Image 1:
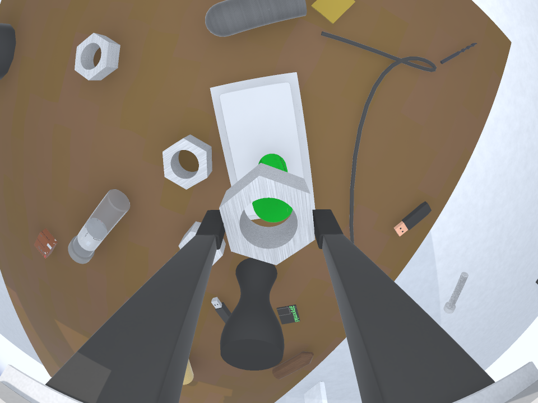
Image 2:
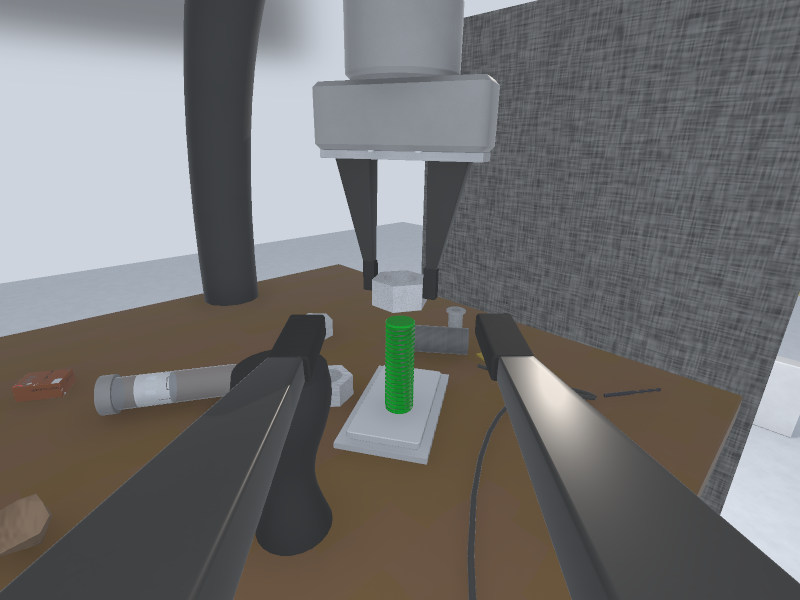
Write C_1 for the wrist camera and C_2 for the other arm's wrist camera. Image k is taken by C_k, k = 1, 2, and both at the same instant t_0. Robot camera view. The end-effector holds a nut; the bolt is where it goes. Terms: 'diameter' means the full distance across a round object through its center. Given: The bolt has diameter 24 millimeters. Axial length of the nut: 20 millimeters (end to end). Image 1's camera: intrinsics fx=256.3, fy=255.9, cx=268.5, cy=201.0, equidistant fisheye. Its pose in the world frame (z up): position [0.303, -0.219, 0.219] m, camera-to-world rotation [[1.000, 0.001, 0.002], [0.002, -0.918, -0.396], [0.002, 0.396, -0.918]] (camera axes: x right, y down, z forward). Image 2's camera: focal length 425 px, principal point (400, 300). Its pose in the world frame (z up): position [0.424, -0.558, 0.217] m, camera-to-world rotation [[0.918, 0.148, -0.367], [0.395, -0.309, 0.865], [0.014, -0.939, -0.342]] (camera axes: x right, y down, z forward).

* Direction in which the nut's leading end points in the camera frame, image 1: [0.00, -0.40, 0.92]
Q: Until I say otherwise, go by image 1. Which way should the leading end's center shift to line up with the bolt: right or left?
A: Right
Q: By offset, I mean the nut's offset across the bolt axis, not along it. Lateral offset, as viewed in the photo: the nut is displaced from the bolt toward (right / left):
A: Left
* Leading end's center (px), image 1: (268, 205)
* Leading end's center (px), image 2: (399, 302)
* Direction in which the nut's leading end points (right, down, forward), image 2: [-0.01, 0.94, 0.34]
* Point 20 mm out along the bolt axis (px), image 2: (400, 296)
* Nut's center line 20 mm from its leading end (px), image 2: (400, 278)
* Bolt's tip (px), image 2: (400, 320)
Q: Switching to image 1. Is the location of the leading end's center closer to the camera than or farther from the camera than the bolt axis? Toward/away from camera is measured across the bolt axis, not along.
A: Closer
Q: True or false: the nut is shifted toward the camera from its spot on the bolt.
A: True
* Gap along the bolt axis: 12.4 mm
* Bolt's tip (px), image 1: (273, 204)
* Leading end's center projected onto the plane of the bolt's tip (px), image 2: (399, 317)
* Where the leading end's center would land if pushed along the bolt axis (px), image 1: (268, 195)
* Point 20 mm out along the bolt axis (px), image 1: (274, 221)
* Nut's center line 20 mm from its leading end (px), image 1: (268, 224)
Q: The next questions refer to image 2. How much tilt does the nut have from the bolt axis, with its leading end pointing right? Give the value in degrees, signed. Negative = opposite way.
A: 0
